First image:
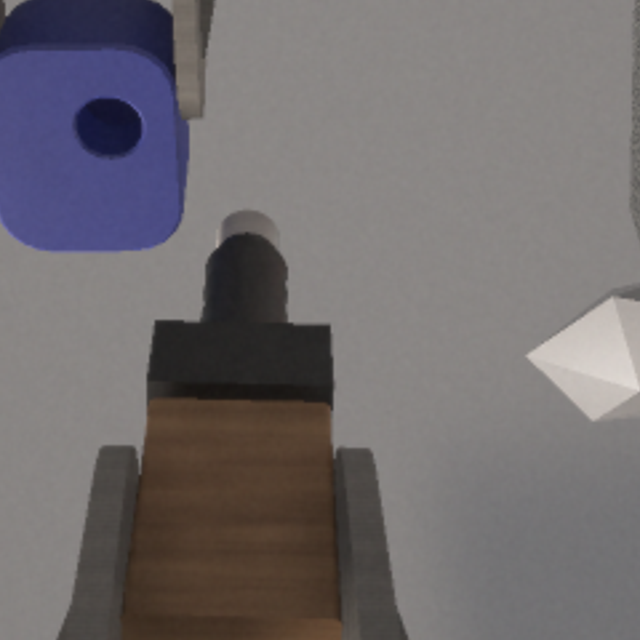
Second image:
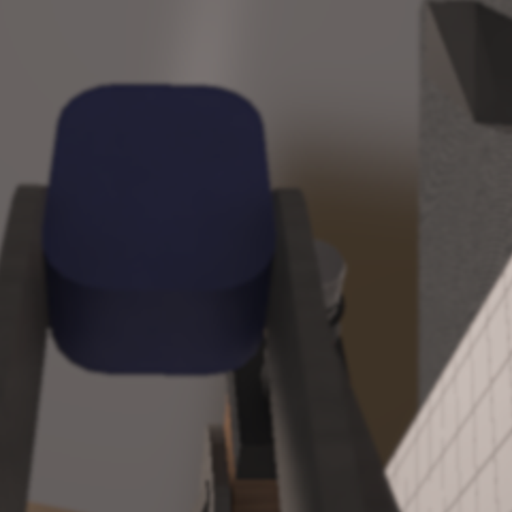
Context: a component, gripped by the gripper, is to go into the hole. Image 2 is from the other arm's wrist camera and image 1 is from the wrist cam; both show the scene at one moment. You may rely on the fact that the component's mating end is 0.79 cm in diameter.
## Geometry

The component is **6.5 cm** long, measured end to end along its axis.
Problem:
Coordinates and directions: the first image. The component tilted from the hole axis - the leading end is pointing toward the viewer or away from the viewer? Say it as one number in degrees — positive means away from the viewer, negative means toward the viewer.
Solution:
1
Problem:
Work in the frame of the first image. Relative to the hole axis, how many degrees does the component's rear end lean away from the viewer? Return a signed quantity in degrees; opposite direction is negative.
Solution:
-1
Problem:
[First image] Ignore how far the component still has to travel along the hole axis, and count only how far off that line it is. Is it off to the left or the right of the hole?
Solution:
right
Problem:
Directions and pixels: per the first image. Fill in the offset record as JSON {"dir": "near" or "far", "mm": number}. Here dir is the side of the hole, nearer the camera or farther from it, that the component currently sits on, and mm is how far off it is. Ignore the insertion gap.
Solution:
{"dir": "far", "mm": 8.6}
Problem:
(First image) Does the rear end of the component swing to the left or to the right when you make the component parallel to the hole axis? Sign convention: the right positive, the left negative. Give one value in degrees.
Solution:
1
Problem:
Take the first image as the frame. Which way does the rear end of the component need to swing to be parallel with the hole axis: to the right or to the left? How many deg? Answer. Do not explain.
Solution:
1° right
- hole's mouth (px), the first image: (109,128)
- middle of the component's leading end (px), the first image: (248,234)
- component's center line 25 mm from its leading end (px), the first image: (242,360)
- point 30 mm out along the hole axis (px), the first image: (79,264)
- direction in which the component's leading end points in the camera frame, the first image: [0.02, -0.52, 0.86]
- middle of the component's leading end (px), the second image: (315,261)
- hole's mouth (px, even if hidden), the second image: (188,291)
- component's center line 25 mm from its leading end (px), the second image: (296,369)
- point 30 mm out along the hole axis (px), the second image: (181,425)
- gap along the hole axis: 8.2 mm
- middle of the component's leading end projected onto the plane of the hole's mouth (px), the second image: (322,221)
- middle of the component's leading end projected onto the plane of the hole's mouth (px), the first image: (248,199)
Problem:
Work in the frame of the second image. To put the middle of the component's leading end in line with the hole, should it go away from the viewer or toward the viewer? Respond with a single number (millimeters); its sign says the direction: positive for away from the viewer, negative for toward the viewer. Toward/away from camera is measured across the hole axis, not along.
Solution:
-13.9
